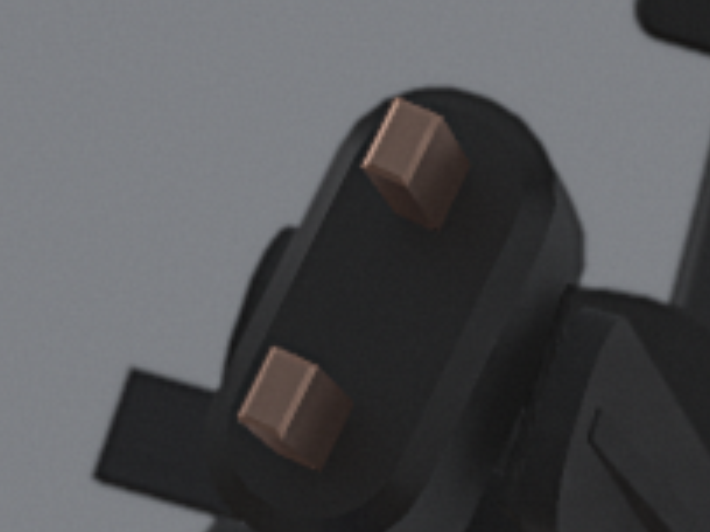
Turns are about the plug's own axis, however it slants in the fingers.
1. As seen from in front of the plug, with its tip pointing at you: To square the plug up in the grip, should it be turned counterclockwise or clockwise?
Counterclockwise
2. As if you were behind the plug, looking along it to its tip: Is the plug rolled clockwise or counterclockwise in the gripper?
Counterclockwise
